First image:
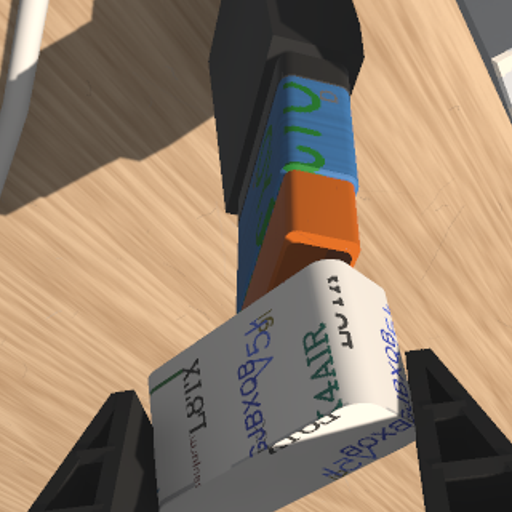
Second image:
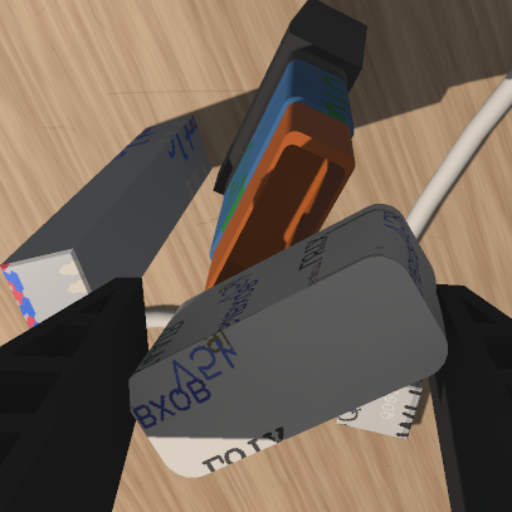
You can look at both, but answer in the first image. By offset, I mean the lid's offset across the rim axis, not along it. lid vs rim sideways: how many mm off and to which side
5.3 mm, left
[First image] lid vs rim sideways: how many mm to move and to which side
5.3 mm, right
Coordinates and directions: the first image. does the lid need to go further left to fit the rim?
no
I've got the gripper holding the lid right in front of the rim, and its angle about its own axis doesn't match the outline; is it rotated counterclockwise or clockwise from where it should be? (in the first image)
It's rotated 33° clockwise from where it should be.
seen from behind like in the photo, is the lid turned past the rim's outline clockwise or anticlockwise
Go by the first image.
clockwise
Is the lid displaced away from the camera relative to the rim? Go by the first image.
No
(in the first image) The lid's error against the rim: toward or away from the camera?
Toward
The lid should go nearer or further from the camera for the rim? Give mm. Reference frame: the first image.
Further, 4.9 mm.
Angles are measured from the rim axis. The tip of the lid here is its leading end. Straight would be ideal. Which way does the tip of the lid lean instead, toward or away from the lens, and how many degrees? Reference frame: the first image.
Toward the lens, 9°
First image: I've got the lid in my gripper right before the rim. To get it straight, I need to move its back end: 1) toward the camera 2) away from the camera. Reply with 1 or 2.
1
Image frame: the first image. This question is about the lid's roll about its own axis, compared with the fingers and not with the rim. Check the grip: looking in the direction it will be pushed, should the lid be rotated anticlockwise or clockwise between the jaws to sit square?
It should be rotated clockwise between the jaws.
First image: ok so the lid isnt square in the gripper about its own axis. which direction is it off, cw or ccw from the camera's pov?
ccw
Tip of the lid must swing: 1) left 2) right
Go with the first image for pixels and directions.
2
